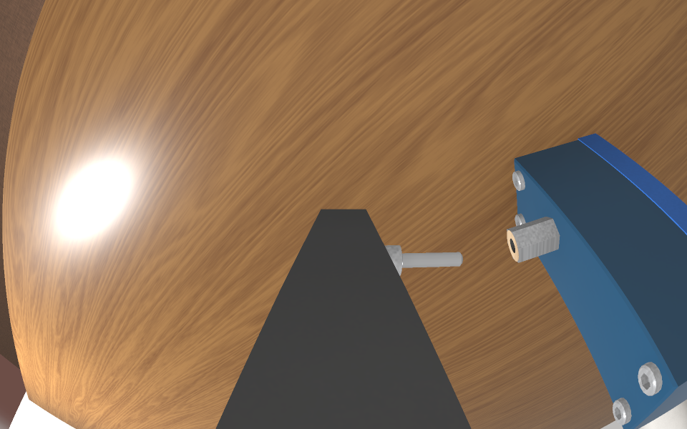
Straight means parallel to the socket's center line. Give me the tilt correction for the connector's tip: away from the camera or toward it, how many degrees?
Toward the camera, 15°

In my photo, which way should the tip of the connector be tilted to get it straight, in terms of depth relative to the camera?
Toward the camera

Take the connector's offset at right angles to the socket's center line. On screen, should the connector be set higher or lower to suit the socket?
lower

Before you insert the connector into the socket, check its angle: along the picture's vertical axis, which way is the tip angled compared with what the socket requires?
Down

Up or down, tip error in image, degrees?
Down 13°
